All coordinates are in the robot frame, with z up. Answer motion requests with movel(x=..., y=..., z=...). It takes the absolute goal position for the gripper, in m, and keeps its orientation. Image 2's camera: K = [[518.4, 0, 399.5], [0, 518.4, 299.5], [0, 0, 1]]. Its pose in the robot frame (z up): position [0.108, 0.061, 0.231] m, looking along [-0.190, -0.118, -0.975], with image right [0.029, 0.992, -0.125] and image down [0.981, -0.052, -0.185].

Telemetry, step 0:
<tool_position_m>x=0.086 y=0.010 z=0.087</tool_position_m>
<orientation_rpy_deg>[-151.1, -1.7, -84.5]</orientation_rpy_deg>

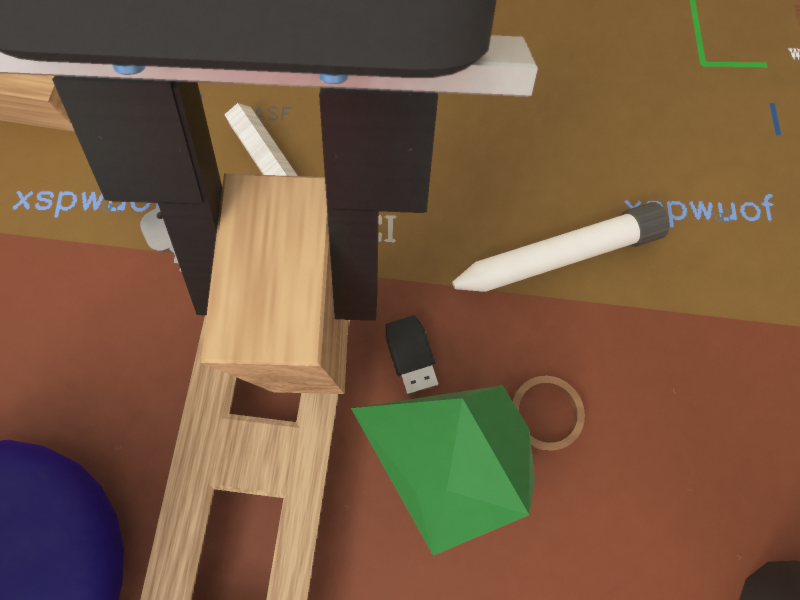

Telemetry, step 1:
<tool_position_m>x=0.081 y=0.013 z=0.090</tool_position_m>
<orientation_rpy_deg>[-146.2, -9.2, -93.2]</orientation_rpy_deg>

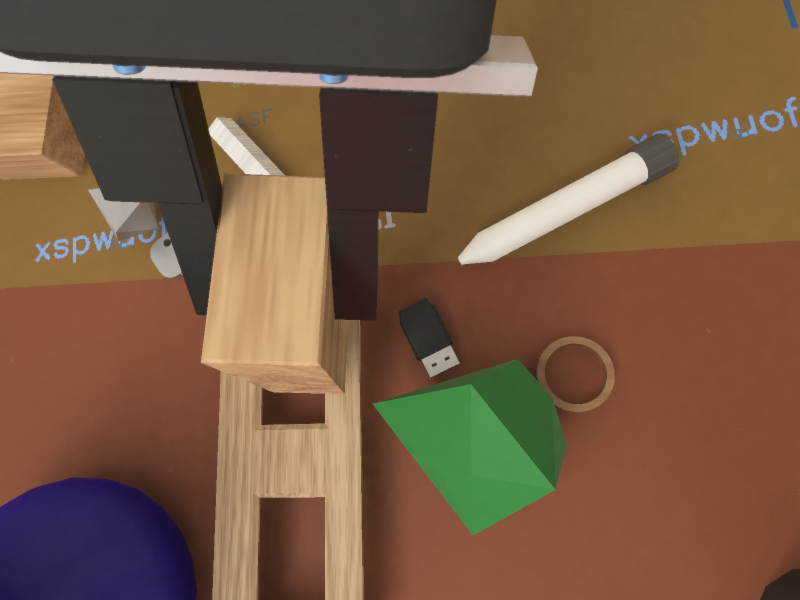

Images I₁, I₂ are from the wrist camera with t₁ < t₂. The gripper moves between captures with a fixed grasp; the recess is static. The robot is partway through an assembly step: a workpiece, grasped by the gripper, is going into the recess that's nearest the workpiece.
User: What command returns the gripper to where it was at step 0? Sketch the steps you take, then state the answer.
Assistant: Now at x=0.081 y=0.013 z=0.090
Move by x=0.005 y=-0.003 z=-0.003
x: 0.081 + 0.005 = 0.086
y: 0.013 - 0.003 = 0.010
z: 0.090 - 0.003 = 0.087
Final answer: movel(x=0.086, y=0.010, z=0.087)
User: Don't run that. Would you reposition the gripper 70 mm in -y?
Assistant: movel(x=0.081, y=-0.057, z=0.090)
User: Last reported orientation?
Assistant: [-146.2, -9.2, -93.2]
